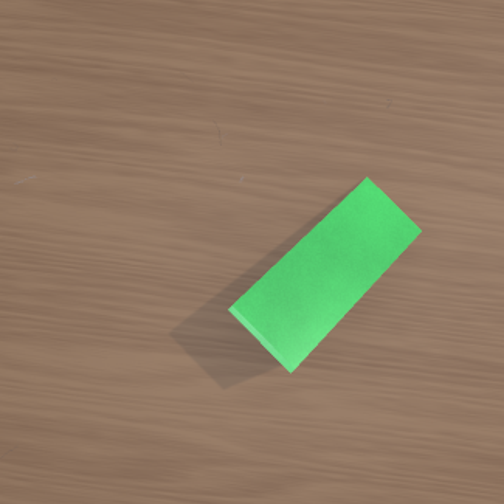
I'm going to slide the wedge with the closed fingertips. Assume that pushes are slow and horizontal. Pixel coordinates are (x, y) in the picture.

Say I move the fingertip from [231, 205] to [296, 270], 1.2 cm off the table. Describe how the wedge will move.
It slides along with almost no turn.
